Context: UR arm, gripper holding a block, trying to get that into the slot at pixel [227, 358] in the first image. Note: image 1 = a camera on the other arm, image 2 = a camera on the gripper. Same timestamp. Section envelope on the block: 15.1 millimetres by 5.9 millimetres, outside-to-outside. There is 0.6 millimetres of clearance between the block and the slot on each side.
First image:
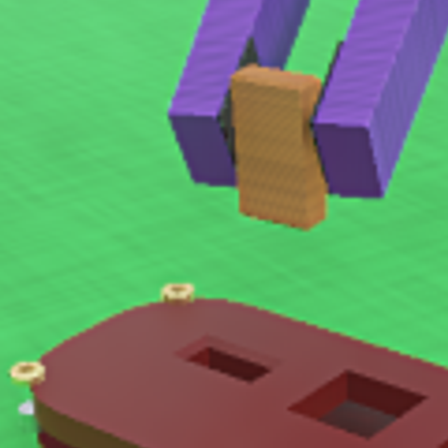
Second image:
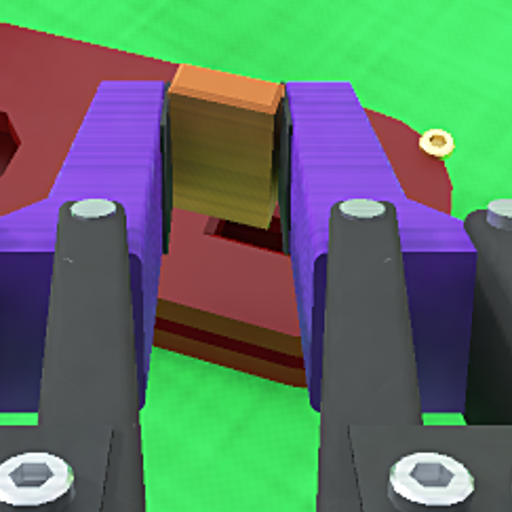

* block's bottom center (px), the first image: (283, 219)
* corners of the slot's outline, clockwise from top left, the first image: (182, 353), (207, 339), (274, 362), (249, 377)
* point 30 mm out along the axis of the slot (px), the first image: (219, 201)
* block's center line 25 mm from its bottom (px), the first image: (274, 81)
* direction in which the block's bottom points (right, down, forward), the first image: [0.10, 0.81, 0.58]
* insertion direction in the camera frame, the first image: [0.07, 0.83, 0.56]
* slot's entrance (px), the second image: (263, 225)
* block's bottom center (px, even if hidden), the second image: (224, 206)
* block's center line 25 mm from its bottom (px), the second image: (226, 90)
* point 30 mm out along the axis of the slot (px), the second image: (267, 110)
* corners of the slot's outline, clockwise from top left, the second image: (226, 198), (314, 221), (303, 253), (213, 229)
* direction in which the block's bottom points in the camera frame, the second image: [-0.01, 0.68, 0.73]
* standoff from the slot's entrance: 22 mm
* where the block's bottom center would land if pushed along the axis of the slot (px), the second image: (225, 288)
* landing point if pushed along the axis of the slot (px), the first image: (286, 331)
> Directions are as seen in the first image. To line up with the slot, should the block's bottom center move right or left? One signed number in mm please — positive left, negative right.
11
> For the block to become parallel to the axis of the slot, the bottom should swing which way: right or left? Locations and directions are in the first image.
left
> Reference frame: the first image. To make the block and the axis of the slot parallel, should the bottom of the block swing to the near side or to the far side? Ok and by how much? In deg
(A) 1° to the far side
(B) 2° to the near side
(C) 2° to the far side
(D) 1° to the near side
B
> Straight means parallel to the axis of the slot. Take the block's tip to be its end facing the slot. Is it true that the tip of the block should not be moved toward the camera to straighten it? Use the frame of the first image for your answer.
No
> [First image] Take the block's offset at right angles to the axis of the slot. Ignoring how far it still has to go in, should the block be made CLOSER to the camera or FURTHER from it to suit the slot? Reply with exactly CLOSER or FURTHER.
CLOSER
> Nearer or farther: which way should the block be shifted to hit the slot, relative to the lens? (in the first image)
Nearer
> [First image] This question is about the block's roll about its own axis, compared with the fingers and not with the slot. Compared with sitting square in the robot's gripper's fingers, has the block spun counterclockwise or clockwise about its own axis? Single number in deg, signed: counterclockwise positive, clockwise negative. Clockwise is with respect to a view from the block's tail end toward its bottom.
-17
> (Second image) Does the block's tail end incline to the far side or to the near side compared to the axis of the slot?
far side
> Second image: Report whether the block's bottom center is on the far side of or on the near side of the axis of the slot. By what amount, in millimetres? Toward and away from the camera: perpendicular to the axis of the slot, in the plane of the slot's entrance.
near side, 13 mm
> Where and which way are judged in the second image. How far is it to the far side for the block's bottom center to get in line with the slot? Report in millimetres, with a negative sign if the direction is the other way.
13
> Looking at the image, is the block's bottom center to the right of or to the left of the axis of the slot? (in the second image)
left
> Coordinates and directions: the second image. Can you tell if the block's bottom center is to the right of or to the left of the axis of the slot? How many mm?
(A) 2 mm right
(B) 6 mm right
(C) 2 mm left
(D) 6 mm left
D
